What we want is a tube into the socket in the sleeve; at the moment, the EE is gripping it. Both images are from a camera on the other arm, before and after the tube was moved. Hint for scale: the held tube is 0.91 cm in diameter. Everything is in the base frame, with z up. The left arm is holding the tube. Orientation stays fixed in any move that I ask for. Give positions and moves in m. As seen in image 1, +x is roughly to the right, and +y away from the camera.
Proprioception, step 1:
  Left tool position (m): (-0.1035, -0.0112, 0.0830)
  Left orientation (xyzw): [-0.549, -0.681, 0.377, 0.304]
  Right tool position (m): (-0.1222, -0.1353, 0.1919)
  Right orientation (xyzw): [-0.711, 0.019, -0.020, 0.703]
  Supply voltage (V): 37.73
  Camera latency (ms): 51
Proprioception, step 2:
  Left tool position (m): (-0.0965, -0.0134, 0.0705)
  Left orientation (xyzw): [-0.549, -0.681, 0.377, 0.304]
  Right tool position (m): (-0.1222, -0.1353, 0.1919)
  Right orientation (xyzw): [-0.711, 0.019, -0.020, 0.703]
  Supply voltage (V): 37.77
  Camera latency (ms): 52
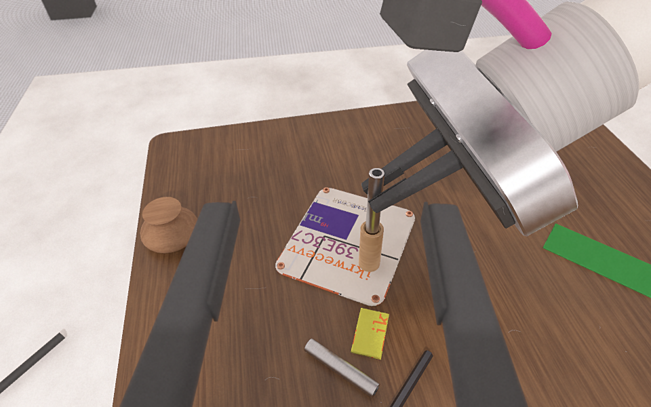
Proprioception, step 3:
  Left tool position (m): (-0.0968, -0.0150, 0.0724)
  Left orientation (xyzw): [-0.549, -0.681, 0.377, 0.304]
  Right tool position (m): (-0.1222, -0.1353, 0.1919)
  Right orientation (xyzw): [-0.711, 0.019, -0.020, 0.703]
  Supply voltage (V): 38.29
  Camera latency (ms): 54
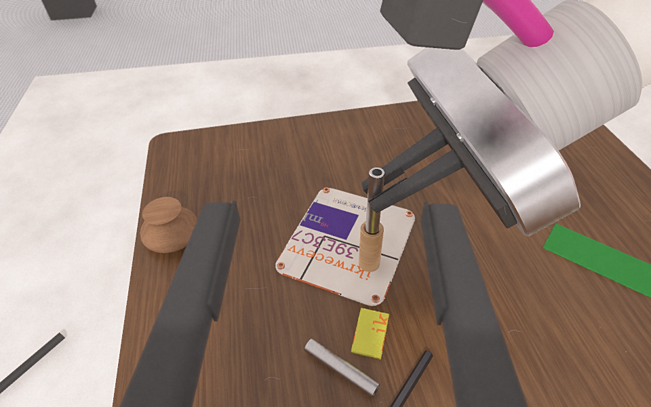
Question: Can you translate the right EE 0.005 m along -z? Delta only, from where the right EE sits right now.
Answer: (0.0000, 0.0000, -0.0050)
